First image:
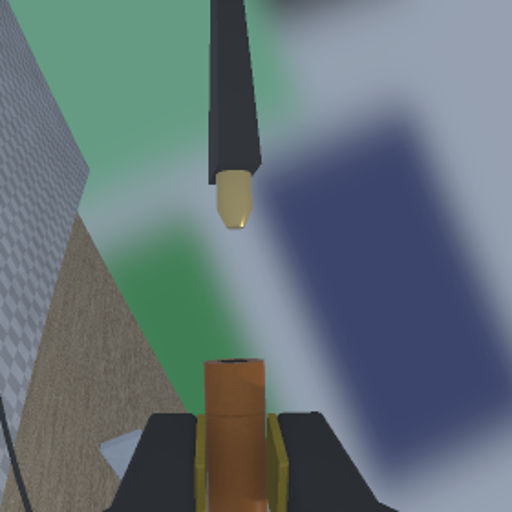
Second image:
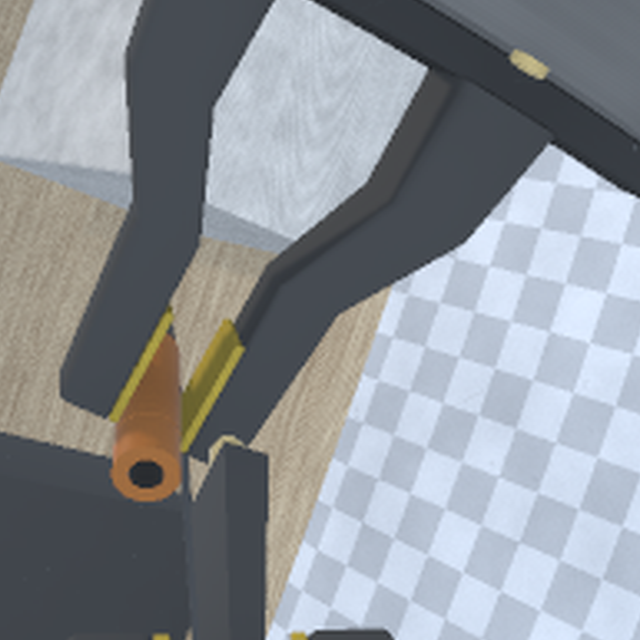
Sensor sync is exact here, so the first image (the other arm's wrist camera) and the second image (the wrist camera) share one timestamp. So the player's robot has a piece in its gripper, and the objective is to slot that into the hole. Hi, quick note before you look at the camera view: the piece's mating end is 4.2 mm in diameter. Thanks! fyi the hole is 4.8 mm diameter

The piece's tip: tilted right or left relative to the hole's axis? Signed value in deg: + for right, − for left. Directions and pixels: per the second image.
+1

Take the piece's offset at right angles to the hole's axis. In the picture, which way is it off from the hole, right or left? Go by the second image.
right

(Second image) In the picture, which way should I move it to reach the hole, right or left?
left

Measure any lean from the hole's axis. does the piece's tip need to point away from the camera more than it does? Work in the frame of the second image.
yes

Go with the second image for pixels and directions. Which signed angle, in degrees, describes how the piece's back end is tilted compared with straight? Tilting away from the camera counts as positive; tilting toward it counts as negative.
+3°

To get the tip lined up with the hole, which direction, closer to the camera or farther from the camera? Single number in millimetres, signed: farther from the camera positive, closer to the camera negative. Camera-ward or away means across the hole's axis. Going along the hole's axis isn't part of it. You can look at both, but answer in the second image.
+18

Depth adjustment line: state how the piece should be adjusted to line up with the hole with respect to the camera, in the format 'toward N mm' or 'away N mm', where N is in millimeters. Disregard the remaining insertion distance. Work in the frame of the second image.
away 18 mm

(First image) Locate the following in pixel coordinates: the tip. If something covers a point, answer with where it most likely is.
(235, 227)

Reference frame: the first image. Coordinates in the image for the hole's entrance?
(233, 361)

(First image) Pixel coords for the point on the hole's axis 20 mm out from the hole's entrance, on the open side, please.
(229, 228)

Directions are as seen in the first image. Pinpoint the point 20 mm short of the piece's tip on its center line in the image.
(229, 72)

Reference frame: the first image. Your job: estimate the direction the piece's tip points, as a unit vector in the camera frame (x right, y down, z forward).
[0.03, 0.99, -0.11]

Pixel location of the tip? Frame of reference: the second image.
(227, 442)

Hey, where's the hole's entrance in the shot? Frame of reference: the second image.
(146, 474)

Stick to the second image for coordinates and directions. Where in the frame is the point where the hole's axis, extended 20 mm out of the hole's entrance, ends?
(143, 578)

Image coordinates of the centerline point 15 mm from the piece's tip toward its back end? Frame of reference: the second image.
(230, 537)

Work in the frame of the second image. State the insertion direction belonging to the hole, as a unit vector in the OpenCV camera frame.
[-0.02, -0.56, 0.83]

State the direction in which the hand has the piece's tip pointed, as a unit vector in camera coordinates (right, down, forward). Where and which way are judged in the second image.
[0.00, -0.60, 0.80]

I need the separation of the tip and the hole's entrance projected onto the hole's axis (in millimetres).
17

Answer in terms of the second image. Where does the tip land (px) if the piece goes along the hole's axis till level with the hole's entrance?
(221, 358)

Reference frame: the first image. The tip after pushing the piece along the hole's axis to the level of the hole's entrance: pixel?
(240, 375)
